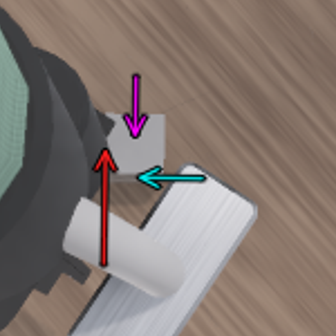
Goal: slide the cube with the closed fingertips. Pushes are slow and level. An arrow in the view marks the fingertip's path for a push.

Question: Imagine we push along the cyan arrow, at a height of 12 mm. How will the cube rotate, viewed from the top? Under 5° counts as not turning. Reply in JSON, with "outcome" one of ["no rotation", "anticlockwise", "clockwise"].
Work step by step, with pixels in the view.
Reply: The push goes from (203, 178) to (140, 177).
In the view, it goes mostly left.
The center of mass is at (134, 149).
The push's line passes below the center of mass.
Pushing left, below the center of mass, turns it clockwise.
Answer: {"outcome": "clockwise"}
